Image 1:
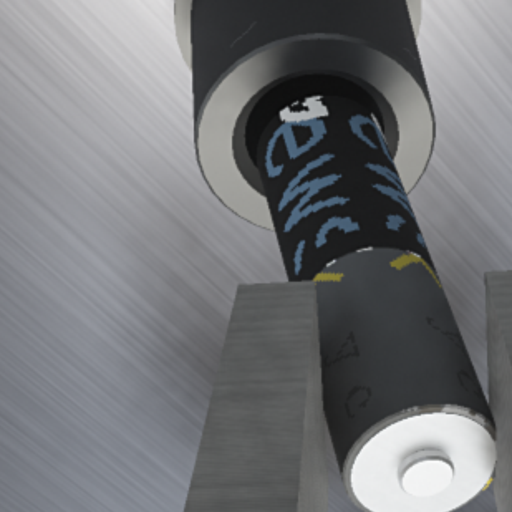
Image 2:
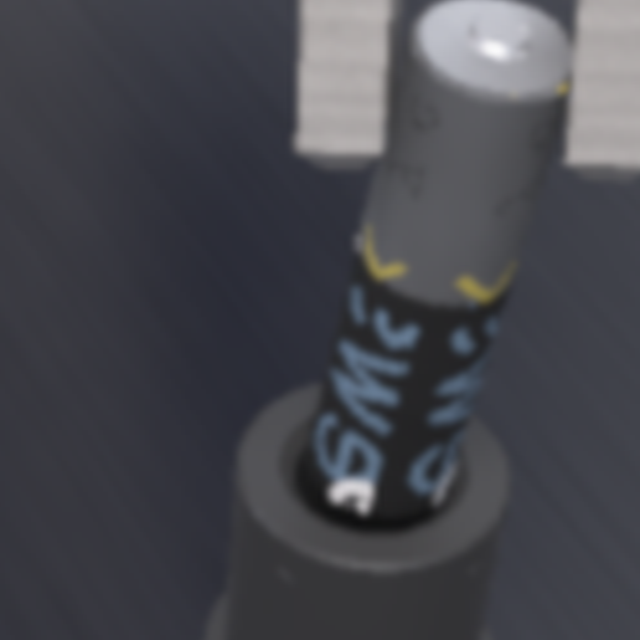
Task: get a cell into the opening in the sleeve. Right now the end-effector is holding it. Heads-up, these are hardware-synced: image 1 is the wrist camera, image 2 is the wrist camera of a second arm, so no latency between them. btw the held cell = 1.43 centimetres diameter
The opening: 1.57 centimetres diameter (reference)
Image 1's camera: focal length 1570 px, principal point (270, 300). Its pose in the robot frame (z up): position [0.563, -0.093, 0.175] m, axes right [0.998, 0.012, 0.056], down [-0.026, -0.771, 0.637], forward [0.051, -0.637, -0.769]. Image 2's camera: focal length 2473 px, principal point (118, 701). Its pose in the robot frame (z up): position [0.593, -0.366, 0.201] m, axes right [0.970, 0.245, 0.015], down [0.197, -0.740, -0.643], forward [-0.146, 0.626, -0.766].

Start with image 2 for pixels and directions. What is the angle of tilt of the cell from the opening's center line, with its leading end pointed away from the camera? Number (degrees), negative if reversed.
0
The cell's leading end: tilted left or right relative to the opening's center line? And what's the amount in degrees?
6° left
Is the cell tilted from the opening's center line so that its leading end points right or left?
left
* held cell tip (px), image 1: (319, 149)
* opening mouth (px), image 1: (315, 141)
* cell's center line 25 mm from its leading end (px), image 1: (365, 288)
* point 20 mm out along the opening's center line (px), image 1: (331, 251)
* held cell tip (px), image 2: (377, 465)
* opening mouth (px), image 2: (373, 467)
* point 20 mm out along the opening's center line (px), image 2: (394, 313)
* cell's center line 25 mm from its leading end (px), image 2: (432, 273)
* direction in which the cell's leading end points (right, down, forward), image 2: [-0.12, 0.62, 0.77]
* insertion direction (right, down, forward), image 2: [-0.02, 0.64, 0.77]
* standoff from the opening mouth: 0.8 mm
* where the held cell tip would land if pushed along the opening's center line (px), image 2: (376, 471)
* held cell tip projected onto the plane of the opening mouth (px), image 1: (318, 144)
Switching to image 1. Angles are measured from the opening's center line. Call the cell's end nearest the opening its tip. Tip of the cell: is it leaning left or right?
Left.
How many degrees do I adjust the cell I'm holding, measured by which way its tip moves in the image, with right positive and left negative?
6°
